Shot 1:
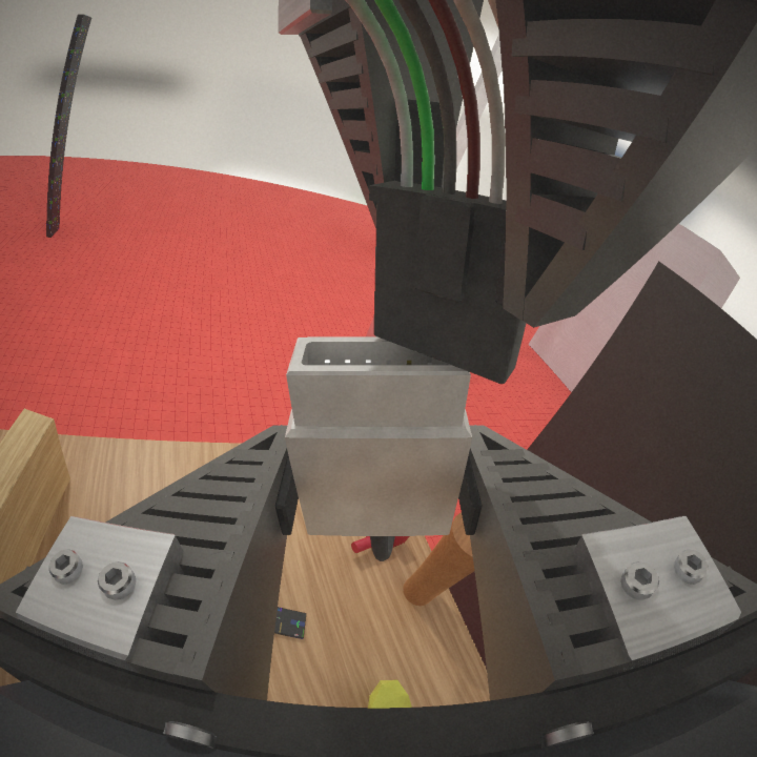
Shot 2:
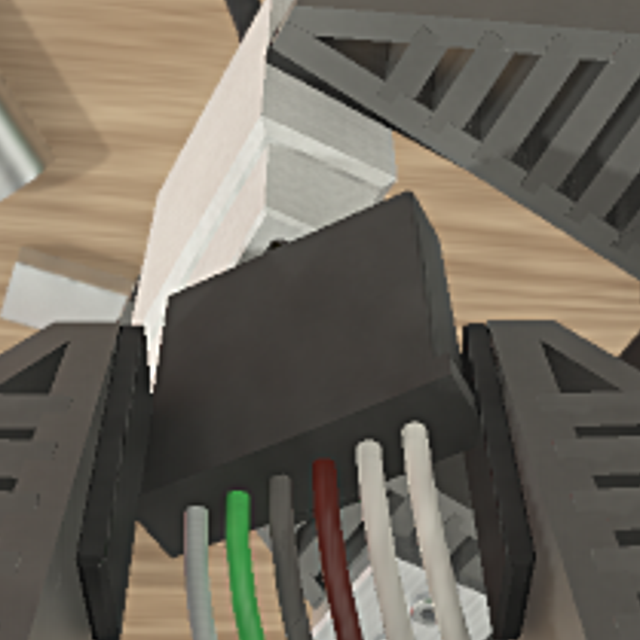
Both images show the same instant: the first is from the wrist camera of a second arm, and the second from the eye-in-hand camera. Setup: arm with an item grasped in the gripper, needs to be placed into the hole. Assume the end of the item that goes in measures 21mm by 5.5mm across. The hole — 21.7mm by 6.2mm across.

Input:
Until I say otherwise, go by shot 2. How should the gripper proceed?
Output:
Twist the item 34° counterclockwise, as seen from its tail end. Shift the item 3.9 mm left and 8.4 mm farther from the camera. Then slide it straight in.
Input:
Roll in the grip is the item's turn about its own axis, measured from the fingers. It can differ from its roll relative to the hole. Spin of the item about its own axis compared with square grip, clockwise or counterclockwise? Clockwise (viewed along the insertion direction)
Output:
counterclockwise
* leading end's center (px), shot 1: (442, 351)
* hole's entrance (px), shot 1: (378, 352)
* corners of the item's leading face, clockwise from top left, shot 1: (372, 336), (391, 322), (516, 367), (503, 386)
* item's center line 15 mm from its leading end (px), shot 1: (454, 252)
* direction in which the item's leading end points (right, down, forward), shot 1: [-0.03, 0.80, 0.60]
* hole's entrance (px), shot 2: (248, 348)
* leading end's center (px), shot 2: (301, 269)
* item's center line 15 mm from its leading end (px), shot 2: (301, 396)
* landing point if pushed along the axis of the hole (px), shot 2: (301, 266)
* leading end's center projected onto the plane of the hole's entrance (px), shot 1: (442, 353)
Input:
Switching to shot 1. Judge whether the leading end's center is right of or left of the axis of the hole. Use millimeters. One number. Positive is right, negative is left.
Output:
9.2
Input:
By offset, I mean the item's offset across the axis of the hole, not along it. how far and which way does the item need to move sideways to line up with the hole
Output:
9.2 mm left
